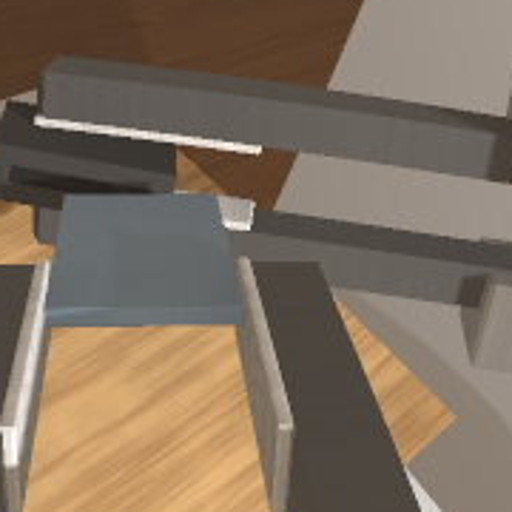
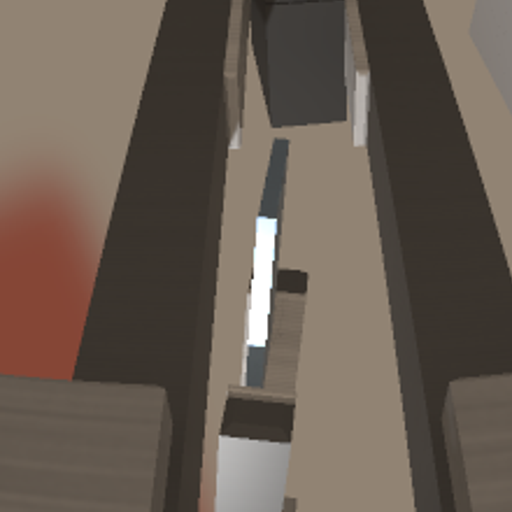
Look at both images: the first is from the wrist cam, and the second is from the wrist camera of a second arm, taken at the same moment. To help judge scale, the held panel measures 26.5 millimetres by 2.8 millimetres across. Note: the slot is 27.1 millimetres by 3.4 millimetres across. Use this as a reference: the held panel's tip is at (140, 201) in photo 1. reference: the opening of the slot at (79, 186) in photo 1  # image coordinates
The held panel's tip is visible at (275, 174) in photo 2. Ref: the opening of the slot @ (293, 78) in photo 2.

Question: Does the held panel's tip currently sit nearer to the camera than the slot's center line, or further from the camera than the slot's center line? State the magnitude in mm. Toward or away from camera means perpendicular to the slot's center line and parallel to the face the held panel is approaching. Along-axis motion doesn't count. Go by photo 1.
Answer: nearer, 4 mm
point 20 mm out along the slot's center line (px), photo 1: (71, 236)
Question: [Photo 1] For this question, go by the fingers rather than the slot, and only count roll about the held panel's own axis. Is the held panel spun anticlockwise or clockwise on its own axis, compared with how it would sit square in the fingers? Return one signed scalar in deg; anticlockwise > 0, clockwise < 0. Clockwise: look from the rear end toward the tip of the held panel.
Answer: 0
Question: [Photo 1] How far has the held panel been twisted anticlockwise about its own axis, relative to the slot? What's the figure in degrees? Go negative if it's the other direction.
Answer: +11
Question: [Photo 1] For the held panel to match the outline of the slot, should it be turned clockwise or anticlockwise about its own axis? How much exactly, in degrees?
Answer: clockwise, 11°
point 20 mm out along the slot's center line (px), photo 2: (297, 179)
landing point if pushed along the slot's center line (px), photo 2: (271, 108)
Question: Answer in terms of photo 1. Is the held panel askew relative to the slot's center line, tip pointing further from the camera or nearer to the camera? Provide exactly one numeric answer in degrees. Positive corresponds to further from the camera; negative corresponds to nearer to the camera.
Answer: +6
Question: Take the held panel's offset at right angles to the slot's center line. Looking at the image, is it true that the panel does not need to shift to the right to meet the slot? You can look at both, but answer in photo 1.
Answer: Yes
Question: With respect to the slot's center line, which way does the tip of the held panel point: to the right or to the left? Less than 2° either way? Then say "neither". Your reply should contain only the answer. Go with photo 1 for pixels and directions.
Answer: neither
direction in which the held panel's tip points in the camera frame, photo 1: [0.03, -0.38, 0.92]
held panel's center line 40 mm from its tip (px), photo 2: (259, 354)
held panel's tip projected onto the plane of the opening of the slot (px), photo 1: (141, 173)
